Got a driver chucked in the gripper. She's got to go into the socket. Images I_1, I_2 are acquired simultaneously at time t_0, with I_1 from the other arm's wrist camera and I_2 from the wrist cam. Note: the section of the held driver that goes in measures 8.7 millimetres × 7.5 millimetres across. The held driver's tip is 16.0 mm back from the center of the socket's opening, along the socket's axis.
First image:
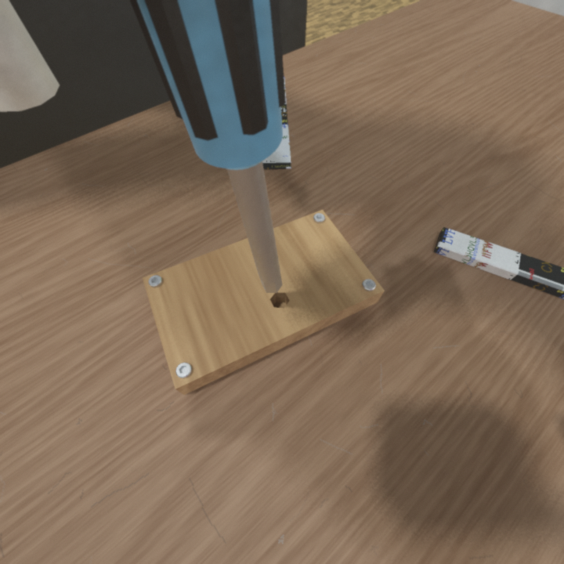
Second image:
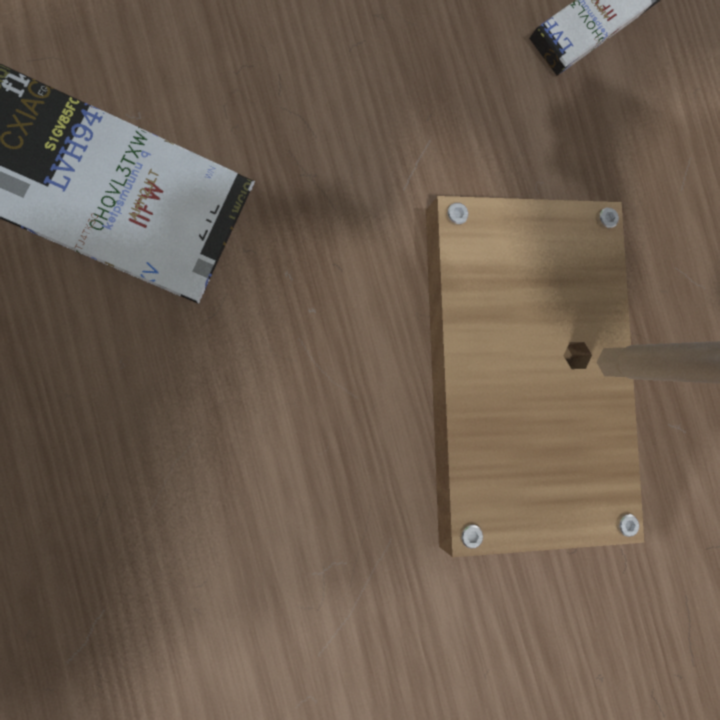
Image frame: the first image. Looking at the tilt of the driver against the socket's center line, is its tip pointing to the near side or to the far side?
far side

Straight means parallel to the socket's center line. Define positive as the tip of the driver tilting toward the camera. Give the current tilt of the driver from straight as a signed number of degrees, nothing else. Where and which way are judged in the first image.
-2

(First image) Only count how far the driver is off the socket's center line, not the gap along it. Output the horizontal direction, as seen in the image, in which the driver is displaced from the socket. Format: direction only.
left

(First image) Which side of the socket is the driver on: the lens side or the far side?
the lens side
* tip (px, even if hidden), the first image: (272, 285)
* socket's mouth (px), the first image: (279, 300)
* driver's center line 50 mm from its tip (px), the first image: (253, 201)
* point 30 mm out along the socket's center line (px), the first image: (278, 264)
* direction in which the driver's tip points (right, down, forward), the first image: [0.08, 0.48, 0.88]
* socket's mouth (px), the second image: (577, 355)
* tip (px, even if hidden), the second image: (610, 361)
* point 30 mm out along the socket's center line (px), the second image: (643, 344)
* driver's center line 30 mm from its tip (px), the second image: (692, 362)
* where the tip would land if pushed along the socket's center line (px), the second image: (578, 366)
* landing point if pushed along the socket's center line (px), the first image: (273, 302)
